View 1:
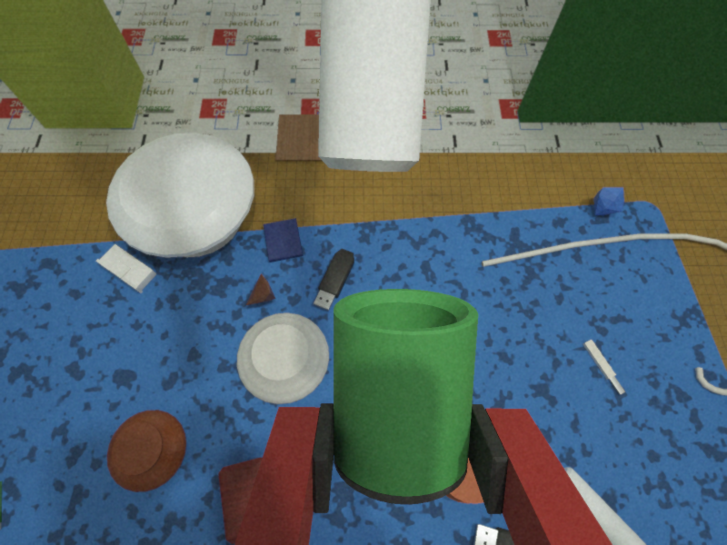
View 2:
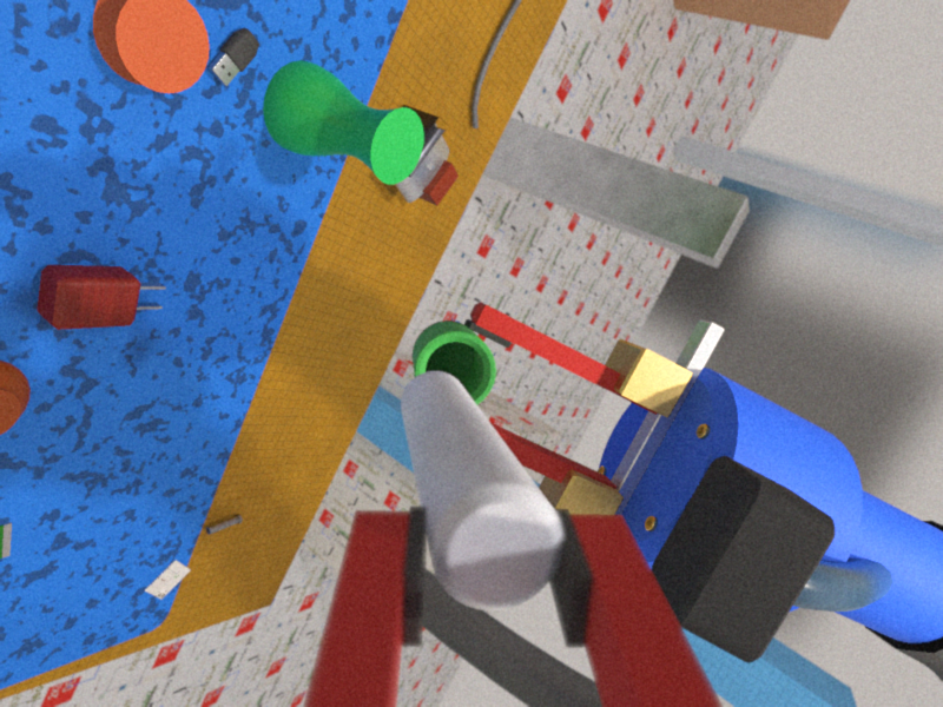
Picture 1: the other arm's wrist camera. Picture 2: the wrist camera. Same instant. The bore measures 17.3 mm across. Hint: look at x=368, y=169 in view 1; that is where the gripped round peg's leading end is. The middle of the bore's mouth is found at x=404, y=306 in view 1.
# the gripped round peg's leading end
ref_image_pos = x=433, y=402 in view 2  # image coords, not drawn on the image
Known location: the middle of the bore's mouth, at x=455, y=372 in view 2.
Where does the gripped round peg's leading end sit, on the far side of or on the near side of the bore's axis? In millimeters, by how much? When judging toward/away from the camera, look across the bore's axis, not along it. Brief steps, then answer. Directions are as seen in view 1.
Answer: View 1: tip at x=368, y=169, bore at x=404, y=306
View 2: tip at x=433, y=402, bore at x=455, y=372
Let g be the gap along the axis, d the offset away from view 1's camera, and s the offset to the right in view 1
s ≈ -6.7 mm
In view 1 it looks 22.7 mm out along the axis: 0.95 g + 0.3 d + 0.01 s = 22.7
In view 2 it looks 4.4 mm out along the axis: 0.21 g - 0.81 d - 0.55 s = 4.4
Solving: g = 22.4 mm, d = 4.9 mm
So: far side, 4.9 mm
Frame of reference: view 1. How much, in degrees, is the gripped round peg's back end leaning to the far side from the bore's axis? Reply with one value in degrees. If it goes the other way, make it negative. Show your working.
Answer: Tip at x=368, y=169
20 mm back along its center line: x=374, y=38
If it were straight, that would be at x=369, y=38
The difference has a component of 1.1 px to the near side
At about 1.73 px/mm, that's 1.1 / 1.73 = 0.6 mm
Its back end leans asin(0.6 / 20) = 2° that way, so its tip points to the far side
So: -2
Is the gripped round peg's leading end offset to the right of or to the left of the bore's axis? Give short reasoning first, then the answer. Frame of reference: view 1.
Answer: Tip at x=368, y=169, bore at x=404, y=306
Gap along the axis ≈ 22.3 mm
Pushed straight in, it lands at x=366, y=297
Its miss has a component of 38.6 px left
Scale that way ≈ 5.8 px/mm
Offset = 38.6 / 5.8 = 6.7 mm
So: left
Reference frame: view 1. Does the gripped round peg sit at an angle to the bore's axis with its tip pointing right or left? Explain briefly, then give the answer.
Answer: Tip at x=368, y=169
20 mm back along its center line: x=374, y=38
If it were straight, that would be at x=369, y=38
The difference has a component of 4.4 px right
At about 6.38 px/mm, that's 4.4 / 6.38 = 0.7 mm
Its back end leans asin(0.7 / 20) = 2° that way, so its tip points left
So: left
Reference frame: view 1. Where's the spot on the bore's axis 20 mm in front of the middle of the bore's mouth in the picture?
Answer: x=409, y=185
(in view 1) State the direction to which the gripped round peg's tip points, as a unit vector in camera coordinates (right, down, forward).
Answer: [-0.04, 0.96, 0.26]
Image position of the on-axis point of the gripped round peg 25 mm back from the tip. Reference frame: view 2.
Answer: x=445, y=429
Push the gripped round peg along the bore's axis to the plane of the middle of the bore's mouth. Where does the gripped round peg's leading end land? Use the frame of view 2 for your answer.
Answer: x=429, y=383
